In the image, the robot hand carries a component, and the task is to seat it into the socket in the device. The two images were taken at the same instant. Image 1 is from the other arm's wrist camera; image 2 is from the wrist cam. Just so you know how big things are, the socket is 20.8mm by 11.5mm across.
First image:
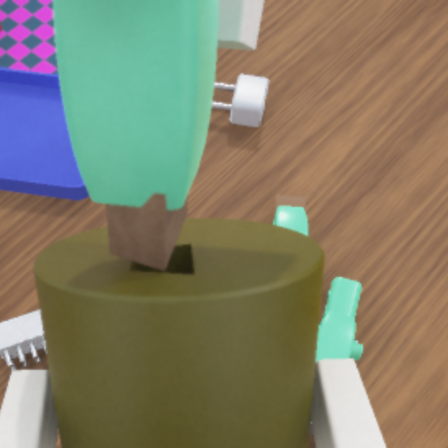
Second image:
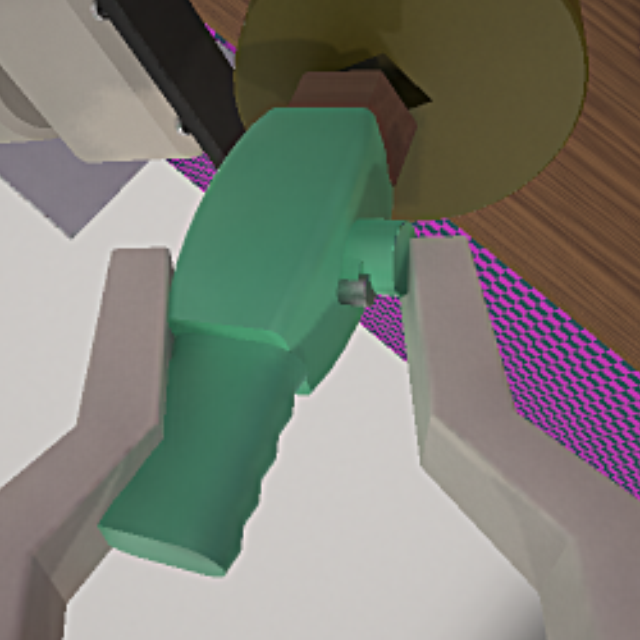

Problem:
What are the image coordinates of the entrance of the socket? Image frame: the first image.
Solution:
(162, 259)
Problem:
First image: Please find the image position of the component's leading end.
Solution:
(148, 240)
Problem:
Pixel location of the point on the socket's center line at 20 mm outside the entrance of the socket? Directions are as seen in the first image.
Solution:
(157, 145)
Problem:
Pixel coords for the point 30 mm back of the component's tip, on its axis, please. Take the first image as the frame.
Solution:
(142, 61)
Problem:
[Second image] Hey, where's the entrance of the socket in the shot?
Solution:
(359, 95)
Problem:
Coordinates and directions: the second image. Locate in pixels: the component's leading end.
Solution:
(351, 96)
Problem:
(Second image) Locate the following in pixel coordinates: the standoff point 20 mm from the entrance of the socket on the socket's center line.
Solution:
(350, 173)
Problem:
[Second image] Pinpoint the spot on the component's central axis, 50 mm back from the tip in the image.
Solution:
(241, 353)
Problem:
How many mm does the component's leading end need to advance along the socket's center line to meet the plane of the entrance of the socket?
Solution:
3.6 mm
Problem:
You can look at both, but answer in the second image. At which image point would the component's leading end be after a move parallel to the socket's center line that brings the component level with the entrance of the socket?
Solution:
(353, 83)
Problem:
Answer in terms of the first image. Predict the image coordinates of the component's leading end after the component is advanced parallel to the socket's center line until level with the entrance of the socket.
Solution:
(149, 259)
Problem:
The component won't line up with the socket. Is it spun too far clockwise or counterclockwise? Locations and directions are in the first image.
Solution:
It's spun 12° too far clockwise.
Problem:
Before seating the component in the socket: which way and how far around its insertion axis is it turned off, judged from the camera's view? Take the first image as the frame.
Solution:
clockwise 12°
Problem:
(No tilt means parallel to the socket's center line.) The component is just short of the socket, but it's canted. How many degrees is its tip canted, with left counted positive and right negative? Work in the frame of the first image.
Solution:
+2°
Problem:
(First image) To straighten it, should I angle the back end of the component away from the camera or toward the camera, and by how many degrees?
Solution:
Away from the camera, 15 degrees
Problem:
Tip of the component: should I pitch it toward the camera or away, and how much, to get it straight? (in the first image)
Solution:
Toward, 15°
